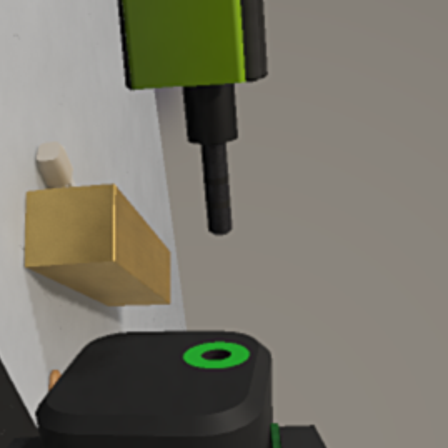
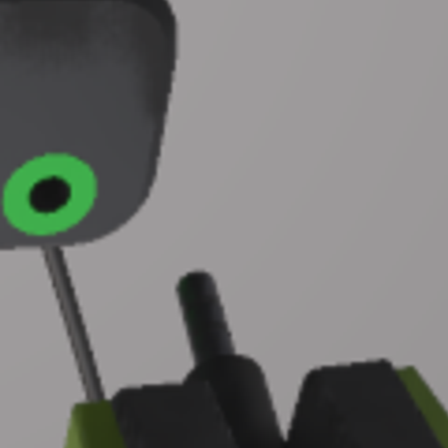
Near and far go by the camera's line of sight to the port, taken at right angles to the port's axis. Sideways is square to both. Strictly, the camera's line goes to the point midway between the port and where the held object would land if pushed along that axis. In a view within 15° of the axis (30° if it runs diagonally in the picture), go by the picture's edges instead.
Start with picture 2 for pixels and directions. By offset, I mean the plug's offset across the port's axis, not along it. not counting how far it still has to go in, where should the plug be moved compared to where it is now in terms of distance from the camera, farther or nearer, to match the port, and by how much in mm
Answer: nearer, 4.7 mm
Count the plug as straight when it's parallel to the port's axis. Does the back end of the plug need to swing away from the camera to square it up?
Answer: Yes
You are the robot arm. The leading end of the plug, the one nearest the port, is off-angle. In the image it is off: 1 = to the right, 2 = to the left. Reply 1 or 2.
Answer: 1
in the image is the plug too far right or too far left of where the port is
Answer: too far right
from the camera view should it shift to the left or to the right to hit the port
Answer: to the left
